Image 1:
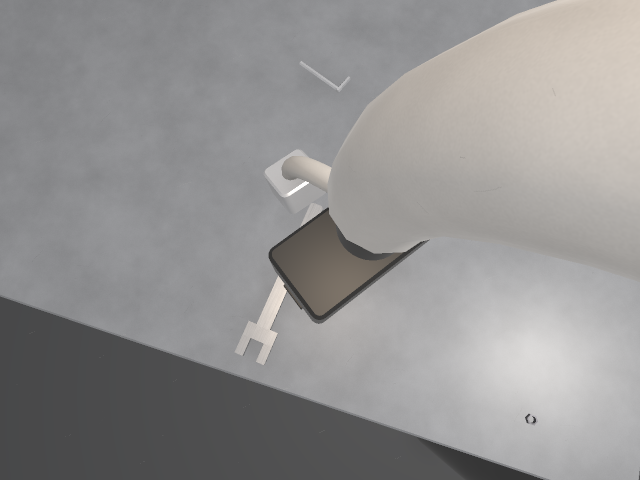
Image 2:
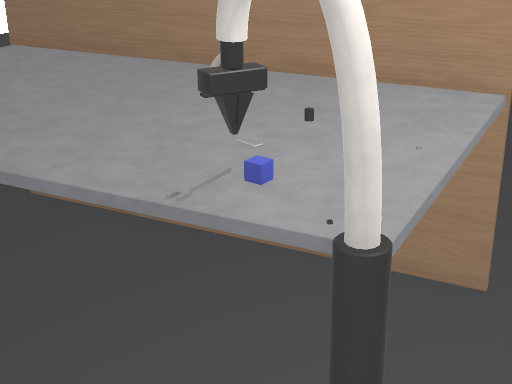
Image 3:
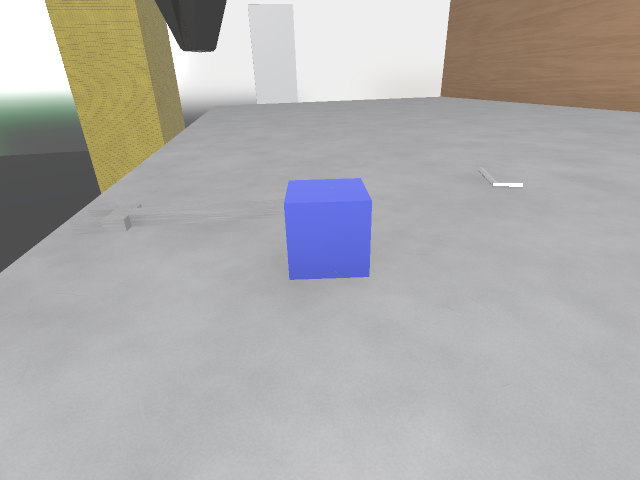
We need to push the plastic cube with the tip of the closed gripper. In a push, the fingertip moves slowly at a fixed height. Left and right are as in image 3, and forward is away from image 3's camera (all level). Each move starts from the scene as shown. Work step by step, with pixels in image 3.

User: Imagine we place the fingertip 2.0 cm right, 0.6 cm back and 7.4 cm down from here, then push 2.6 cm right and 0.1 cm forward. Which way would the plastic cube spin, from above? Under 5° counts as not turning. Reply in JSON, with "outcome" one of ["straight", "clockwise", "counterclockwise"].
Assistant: Center of mass: [327, 226]
Path: [255, 205] to [304, 204]
Looking along the push, its line passes 0.7 cm left of the center of mass.
Pushing on the left turns it clockwise.
Answer: {"outcome": "clockwise"}

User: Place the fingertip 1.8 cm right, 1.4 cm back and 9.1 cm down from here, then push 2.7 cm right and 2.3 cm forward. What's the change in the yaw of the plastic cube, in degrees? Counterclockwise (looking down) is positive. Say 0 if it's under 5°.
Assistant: Center of mass: [327, 226]
Path: [252, 240] to [304, 222]
Looking along the push, its line passes 2.5 cm left of the center of mass.
Pushing on the left turns it clockwise.
Answer: -30

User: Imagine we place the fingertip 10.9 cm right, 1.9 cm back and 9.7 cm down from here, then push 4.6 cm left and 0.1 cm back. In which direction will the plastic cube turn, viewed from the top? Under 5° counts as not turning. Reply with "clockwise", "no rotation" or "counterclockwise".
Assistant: Center of mass: [327, 226]
Path: [423, 249] to [336, 252]
Looking along the push, its line passes 0.8 cm left of the center of mass.
Pushing on the left turns it clockwise.
Answer: clockwise

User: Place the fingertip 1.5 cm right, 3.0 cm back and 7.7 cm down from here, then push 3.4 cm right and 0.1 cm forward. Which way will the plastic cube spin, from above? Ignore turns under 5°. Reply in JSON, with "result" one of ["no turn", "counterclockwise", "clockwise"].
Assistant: Center of mass: [327, 226]
Path: [238, 227] to [309, 225]
Looking along the push, its line passes 1.8 cm right of the center of mass.
Pushing on the right turns it counterclockwise.
Answer: {"result": "counterclockwise"}

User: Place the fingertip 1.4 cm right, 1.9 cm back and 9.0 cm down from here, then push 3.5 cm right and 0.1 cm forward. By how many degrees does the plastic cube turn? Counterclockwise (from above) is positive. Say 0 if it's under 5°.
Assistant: Center of mass: [327, 226]
Path: [244, 243] to [310, 240]
Looking along the push, its line passes 0.6 cm right of the center of mass.
Pushing on the right turns it counterclockwise.
Answer: 7
